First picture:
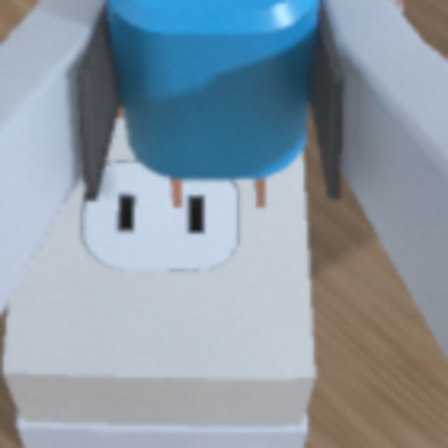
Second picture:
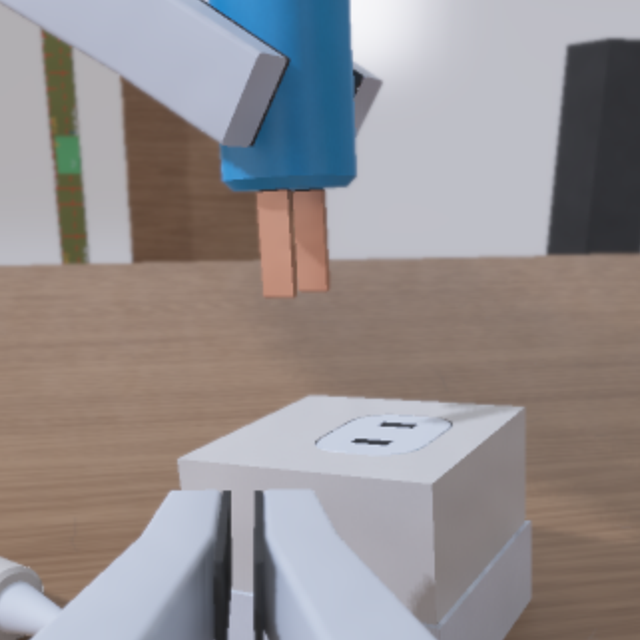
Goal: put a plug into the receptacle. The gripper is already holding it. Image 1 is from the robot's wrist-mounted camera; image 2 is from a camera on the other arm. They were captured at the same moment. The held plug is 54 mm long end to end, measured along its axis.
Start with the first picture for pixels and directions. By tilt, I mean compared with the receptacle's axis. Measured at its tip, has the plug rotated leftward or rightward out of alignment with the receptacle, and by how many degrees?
Rightward, 3°
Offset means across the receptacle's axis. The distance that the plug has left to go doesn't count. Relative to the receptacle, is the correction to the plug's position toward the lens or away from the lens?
Away from the lens
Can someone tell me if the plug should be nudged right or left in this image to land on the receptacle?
It should be nudged left.
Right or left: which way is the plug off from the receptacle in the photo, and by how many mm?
Right, 9.8 mm
